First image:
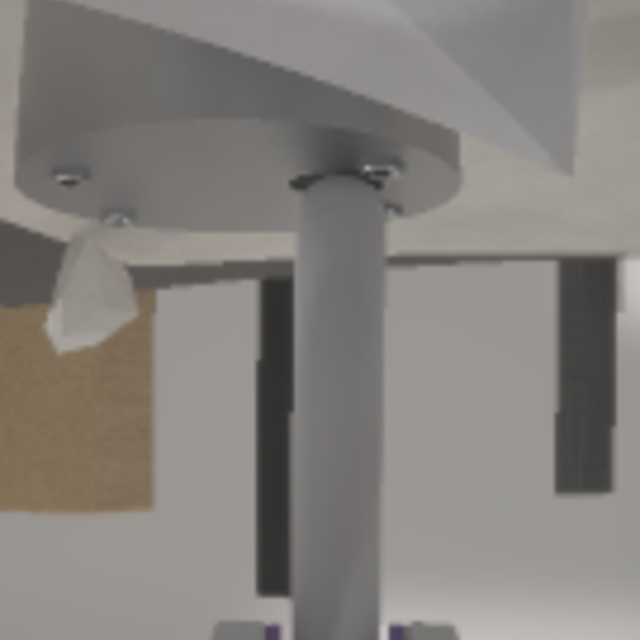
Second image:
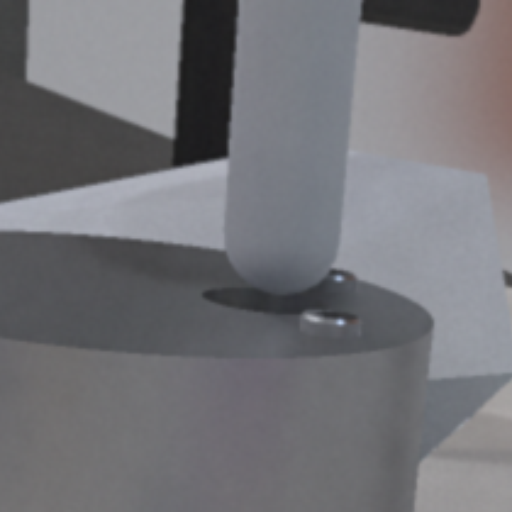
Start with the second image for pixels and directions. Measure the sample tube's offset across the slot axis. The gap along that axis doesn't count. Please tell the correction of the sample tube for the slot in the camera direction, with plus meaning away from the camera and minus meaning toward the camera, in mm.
-5.1 mm
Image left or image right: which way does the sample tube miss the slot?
Image right
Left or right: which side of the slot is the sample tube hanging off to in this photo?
right
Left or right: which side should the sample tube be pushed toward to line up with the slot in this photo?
left
